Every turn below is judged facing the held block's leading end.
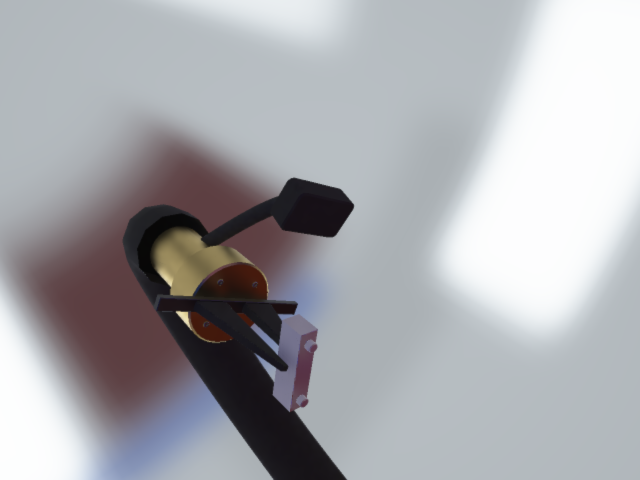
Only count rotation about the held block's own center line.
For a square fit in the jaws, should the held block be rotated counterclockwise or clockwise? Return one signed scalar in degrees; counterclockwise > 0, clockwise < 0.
-17

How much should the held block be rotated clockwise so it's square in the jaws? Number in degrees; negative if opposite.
17
